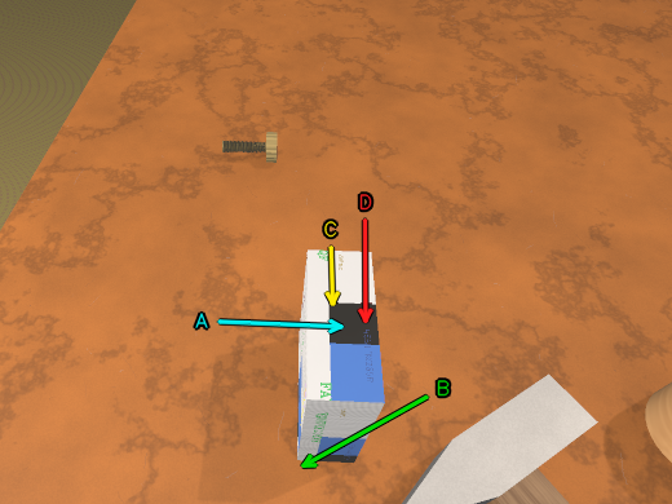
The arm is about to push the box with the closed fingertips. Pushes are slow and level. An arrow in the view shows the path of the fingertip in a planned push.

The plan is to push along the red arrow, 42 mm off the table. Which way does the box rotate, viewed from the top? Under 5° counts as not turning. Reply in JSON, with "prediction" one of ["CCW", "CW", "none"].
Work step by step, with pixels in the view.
The push goes from [365, 220] to [365, 320].
In the view, it goes mostly down.
The center of mass is at [332, 361]. Projected to the push's height, it's at [334, 353].
The push's line passes right of the center of mass.
Pushing down, right of the center of mass, turns it clockwise.
Answer: {"prediction": "CW"}
